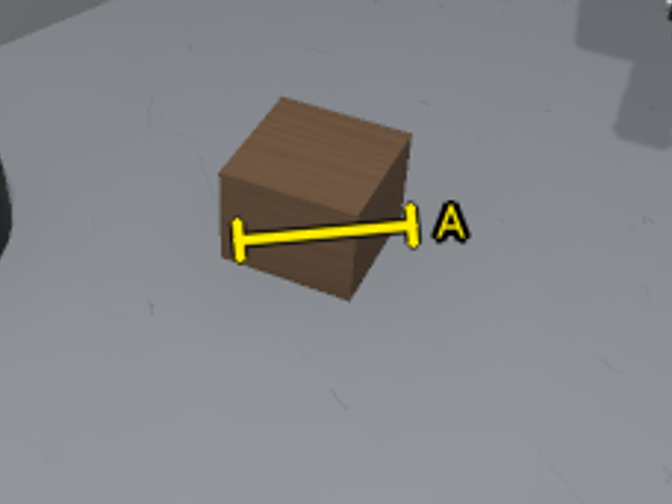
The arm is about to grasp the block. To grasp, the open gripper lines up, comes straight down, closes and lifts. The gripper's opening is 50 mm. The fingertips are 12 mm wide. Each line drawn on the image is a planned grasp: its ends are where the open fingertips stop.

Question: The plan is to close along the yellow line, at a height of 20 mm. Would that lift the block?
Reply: No.
